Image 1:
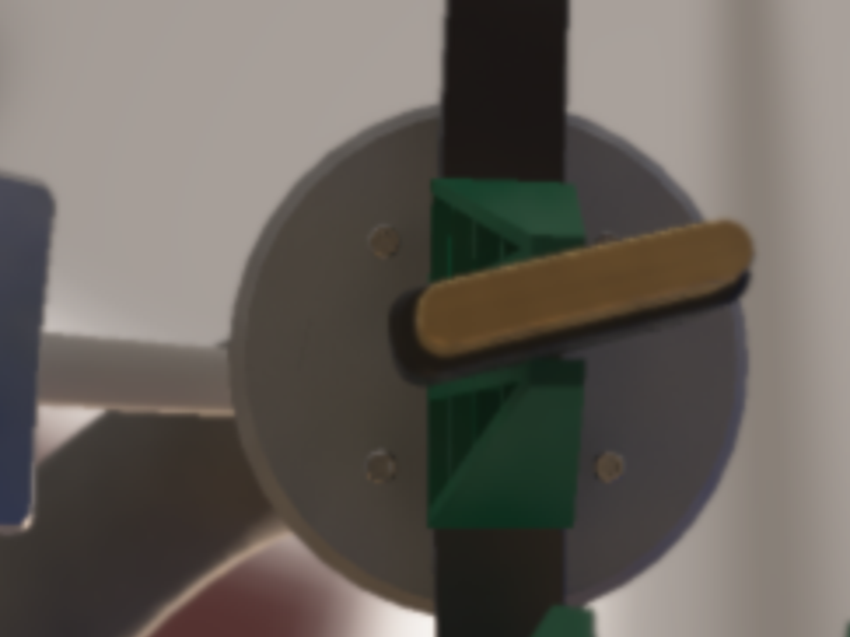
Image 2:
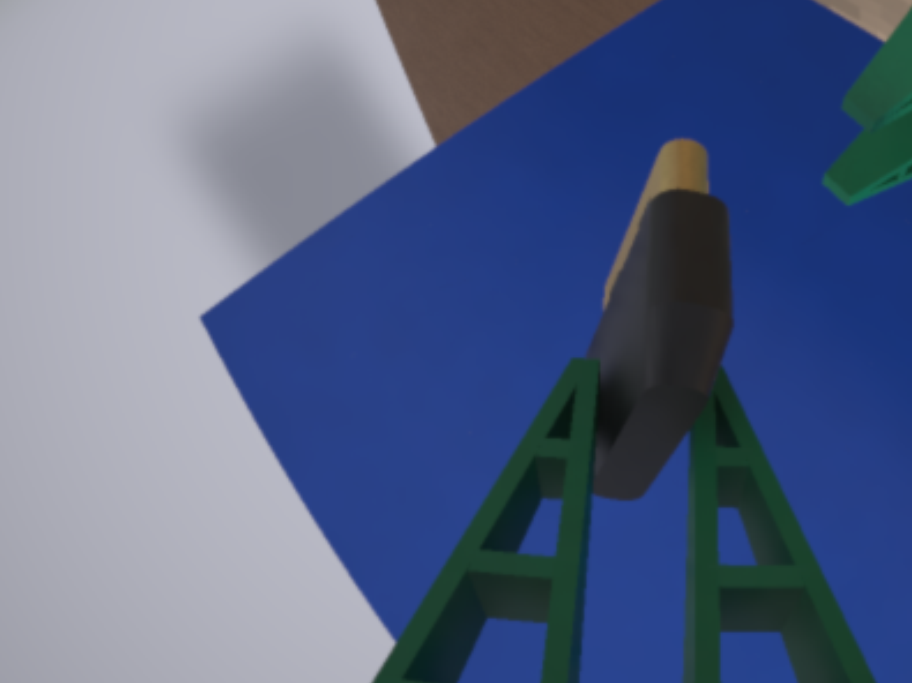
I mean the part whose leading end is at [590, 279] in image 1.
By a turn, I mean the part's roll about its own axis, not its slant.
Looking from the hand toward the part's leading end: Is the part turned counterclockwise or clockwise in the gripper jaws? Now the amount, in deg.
Clockwise, 14°
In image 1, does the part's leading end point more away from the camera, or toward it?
Toward
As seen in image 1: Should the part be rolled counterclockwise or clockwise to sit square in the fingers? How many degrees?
Clockwise, 14°
